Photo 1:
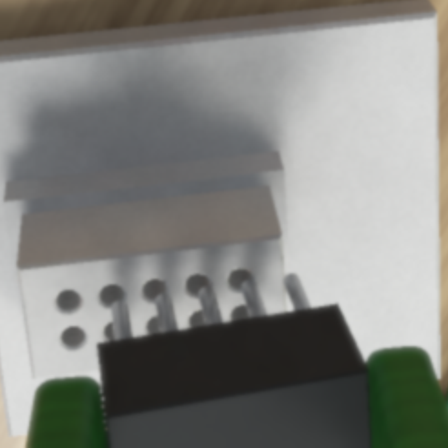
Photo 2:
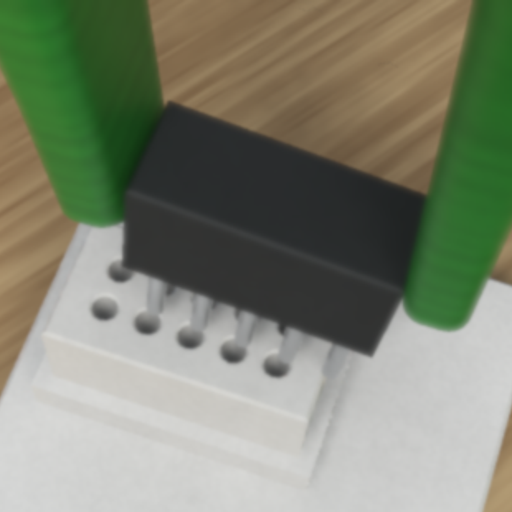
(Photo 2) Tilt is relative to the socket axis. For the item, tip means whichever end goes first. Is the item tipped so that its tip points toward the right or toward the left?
Its tip points toward the left.
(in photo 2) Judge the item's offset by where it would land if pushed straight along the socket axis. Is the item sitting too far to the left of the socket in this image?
No
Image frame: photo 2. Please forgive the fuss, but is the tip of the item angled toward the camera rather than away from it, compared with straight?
Yes
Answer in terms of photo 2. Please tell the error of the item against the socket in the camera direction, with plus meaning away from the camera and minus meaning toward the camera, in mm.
-1.4 mm
